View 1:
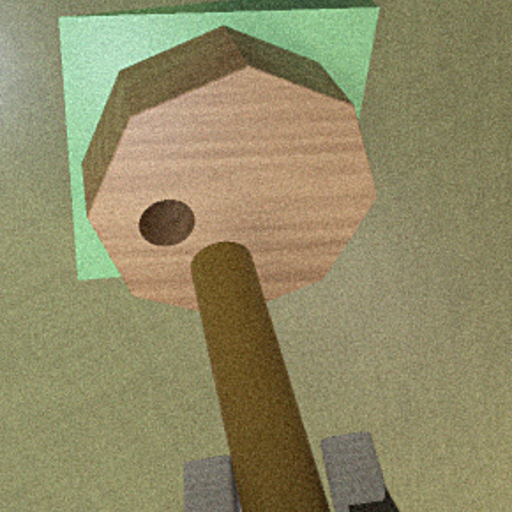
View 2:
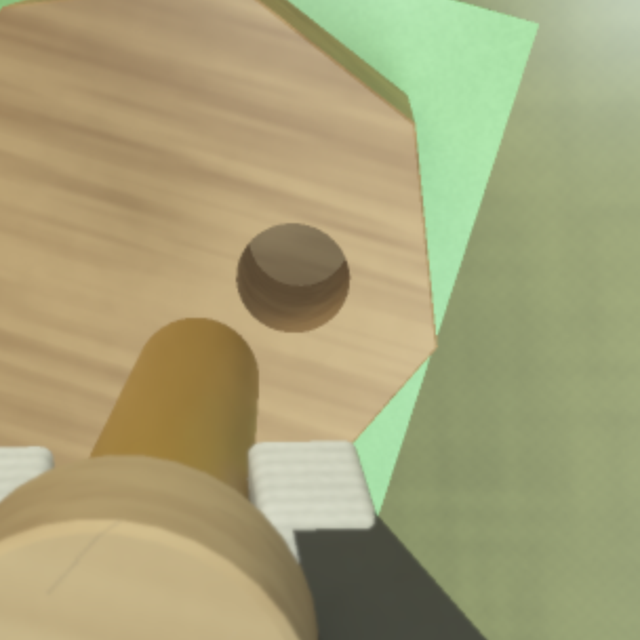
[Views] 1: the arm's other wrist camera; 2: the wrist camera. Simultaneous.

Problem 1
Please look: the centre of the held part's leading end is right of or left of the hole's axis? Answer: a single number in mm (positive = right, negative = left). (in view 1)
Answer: 9
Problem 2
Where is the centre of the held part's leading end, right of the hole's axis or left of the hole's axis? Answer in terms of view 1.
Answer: Right
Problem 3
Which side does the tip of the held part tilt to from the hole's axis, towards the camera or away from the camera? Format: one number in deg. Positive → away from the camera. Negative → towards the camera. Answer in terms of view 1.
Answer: -7
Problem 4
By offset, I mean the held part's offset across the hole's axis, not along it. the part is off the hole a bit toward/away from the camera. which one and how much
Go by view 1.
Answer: toward, 4 mm
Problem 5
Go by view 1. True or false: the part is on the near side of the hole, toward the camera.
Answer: True
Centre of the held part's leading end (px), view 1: (221, 264)
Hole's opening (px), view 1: (167, 223)
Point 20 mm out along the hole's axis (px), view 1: (180, 277)
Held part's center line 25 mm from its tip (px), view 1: (247, 364)
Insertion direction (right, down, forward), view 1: [-0.16, -0.57, 0.81]
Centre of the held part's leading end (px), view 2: (196, 379)
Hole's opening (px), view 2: (292, 278)
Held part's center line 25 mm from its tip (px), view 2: (180, 440)
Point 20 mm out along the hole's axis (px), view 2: (285, 327)
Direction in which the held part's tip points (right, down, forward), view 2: [0.08, -0.10, 0.99]
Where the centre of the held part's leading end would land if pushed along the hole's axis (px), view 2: (218, 311)
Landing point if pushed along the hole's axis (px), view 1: (199, 198)
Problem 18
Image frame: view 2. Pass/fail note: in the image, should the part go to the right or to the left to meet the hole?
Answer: To the right
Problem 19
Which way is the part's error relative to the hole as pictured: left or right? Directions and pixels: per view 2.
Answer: Left
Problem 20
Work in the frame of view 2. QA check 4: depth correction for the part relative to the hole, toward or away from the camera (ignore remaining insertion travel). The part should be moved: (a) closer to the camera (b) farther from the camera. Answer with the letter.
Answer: a
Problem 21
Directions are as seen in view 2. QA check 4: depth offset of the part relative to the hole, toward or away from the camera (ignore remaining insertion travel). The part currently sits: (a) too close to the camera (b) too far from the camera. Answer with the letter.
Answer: b
